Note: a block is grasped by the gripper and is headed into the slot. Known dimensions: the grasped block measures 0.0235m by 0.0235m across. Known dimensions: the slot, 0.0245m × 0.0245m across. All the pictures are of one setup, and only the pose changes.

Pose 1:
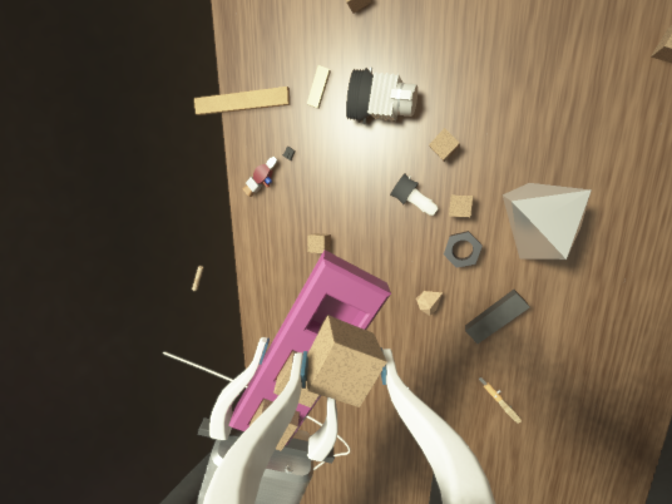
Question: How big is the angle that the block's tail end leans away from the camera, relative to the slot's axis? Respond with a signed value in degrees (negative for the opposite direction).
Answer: -4
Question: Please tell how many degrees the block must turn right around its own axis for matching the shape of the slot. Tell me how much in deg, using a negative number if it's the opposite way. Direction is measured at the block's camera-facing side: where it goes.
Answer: 2
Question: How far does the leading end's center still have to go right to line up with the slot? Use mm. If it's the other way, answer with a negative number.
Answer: -1.6
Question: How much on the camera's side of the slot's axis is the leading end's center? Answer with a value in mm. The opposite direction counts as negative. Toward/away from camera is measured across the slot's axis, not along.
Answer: 5.5
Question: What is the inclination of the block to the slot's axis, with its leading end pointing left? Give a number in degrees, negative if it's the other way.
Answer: 7
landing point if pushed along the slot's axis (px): x=339, y=313
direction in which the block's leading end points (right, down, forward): [-0.16, -0.36, 0.92]

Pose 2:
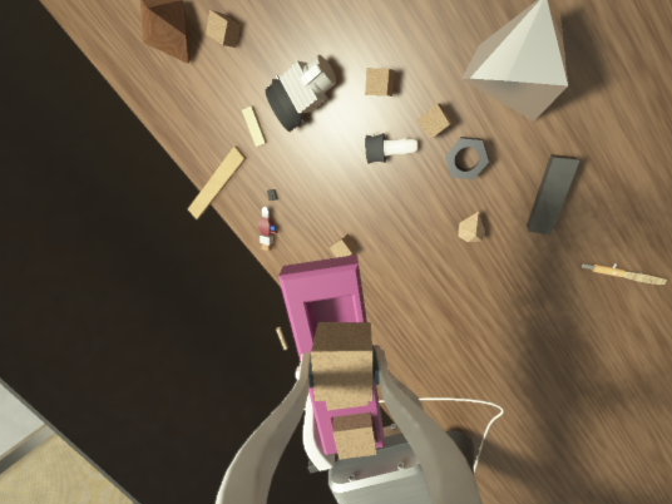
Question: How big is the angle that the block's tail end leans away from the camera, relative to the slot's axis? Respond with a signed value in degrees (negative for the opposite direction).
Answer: -2
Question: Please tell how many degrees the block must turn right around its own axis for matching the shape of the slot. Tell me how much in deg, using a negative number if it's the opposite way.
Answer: -7
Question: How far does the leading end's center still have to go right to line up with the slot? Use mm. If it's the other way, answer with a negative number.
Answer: -6.2
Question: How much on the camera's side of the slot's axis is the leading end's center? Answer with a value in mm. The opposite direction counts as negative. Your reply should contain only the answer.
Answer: 1.8
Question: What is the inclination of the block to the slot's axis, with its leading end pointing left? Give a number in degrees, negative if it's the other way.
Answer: -3
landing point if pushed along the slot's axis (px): x=344, y=317
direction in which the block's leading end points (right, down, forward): [0.03, -0.38, 0.93]

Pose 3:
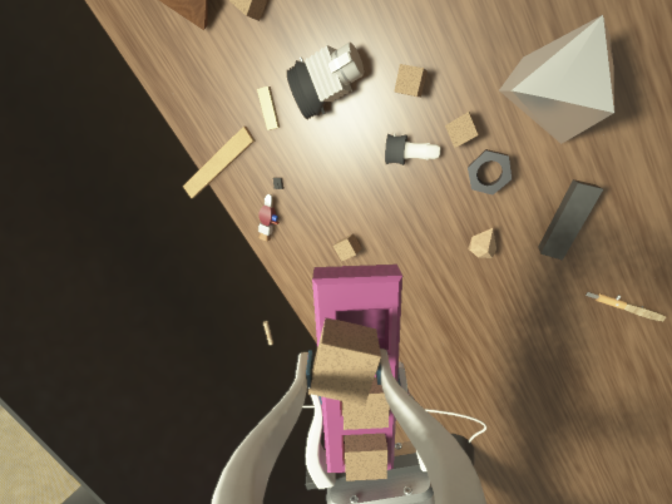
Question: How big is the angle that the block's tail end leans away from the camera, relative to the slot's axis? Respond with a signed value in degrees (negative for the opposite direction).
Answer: -5
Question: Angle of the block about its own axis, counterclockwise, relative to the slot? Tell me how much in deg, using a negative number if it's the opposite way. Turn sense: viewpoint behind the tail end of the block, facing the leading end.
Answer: -16
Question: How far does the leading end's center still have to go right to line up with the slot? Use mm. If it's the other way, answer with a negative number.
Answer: 9.7
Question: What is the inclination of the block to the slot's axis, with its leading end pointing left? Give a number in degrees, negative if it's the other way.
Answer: -2
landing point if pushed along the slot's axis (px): x=344, y=335
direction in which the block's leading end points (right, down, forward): [0.00, -0.34, 0.94]

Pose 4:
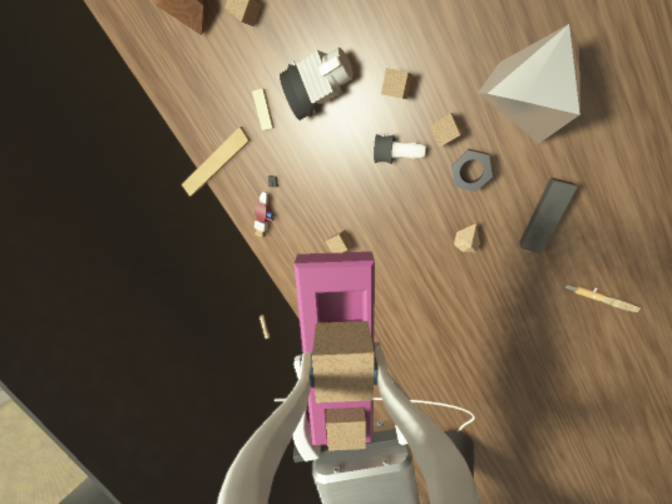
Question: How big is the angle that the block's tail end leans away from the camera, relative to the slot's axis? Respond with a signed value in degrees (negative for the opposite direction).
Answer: 0
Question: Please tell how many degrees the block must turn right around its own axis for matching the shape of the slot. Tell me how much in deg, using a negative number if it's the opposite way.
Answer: 0
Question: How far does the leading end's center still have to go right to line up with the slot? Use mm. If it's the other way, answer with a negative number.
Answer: 0.0
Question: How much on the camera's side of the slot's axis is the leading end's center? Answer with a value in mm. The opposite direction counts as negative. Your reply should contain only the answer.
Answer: 0.0
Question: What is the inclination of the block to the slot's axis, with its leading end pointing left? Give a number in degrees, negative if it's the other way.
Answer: 0
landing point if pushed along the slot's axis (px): x=341, y=313
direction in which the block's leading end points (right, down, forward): [-0.04, -0.42, 0.90]

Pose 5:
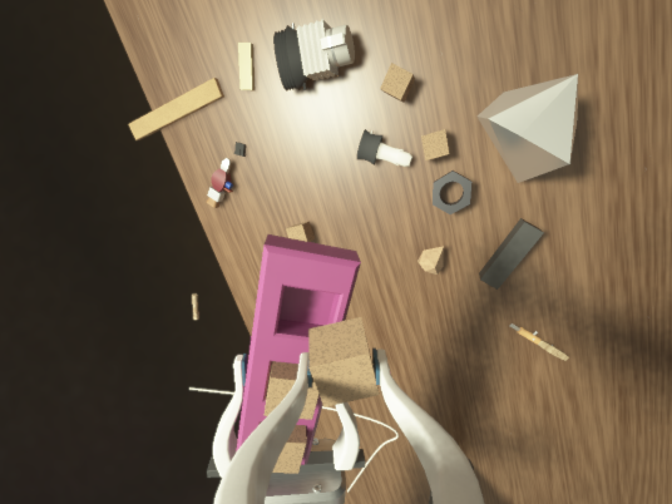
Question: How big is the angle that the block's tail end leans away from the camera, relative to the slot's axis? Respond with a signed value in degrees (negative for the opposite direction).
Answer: 5
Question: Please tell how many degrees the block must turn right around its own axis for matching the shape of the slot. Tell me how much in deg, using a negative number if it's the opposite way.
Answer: 26
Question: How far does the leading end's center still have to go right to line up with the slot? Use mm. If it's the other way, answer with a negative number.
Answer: -13.9
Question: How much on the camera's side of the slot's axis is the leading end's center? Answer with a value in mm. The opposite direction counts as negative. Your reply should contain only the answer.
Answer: -13.1
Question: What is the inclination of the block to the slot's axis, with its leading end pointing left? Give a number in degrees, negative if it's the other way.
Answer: -1
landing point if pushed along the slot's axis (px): x=340, y=336
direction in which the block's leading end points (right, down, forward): [-0.10, -0.52, 0.85]
